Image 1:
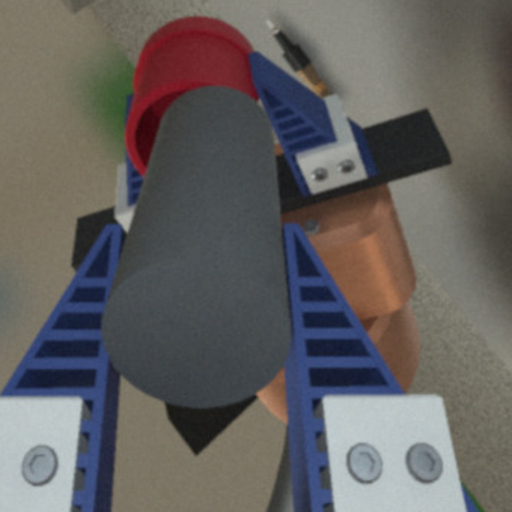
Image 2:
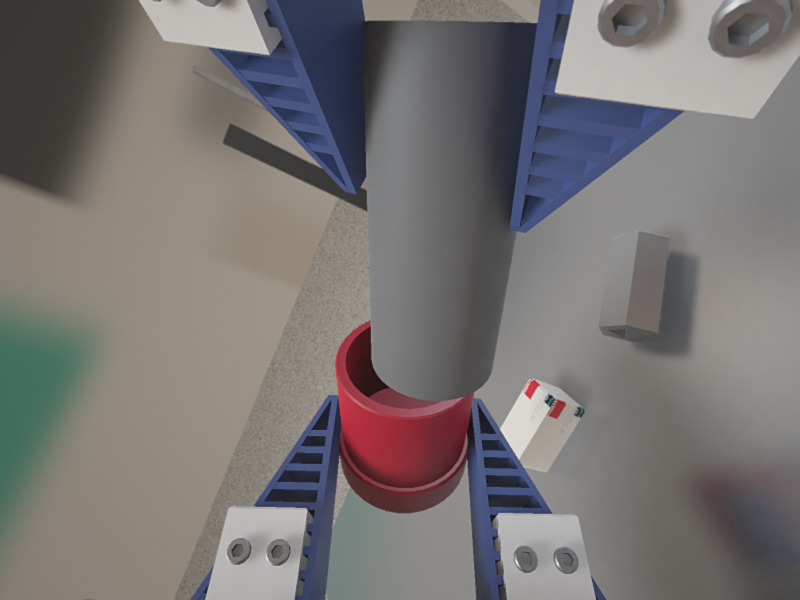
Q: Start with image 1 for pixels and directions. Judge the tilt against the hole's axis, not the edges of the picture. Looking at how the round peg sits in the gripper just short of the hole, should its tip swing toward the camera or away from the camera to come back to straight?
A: Its tip should swing 5.1° toward the camera.
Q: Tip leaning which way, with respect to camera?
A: Away from the camera.
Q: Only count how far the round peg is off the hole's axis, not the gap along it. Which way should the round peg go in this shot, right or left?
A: It should go left.
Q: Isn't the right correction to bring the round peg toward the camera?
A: No
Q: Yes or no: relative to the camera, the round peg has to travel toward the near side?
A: No
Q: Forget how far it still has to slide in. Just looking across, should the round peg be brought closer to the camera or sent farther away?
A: farther away
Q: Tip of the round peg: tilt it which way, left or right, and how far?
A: 2.6° to the left
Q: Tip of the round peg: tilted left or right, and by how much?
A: Right by 2.6°
